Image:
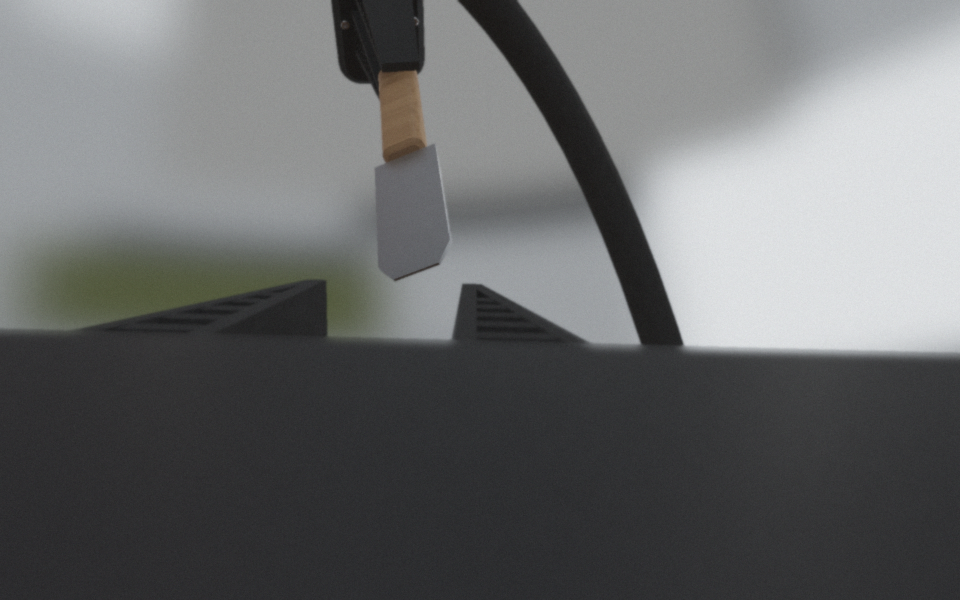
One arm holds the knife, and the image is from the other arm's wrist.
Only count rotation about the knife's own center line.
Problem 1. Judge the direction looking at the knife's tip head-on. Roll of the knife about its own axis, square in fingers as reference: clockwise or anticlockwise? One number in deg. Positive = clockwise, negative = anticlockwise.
-22
